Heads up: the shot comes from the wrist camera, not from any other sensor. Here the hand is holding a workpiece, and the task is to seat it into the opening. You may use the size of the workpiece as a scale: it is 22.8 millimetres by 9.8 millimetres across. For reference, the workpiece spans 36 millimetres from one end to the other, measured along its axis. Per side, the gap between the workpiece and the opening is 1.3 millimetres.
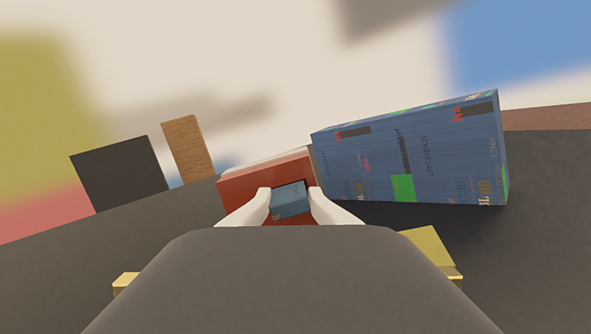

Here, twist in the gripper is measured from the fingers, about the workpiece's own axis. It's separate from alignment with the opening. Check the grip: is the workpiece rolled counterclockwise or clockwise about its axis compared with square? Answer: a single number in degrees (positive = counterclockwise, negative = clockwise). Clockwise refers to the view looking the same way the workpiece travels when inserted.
+16

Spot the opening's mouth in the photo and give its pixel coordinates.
(291, 191)

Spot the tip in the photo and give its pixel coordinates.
(289, 190)

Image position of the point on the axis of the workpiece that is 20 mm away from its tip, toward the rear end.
(289, 200)

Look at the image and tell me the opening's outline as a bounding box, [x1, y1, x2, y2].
[271, 177, 310, 204]

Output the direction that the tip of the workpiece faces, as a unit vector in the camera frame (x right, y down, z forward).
[-0.03, -0.20, 0.98]

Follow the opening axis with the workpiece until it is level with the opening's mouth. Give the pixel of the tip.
(289, 190)
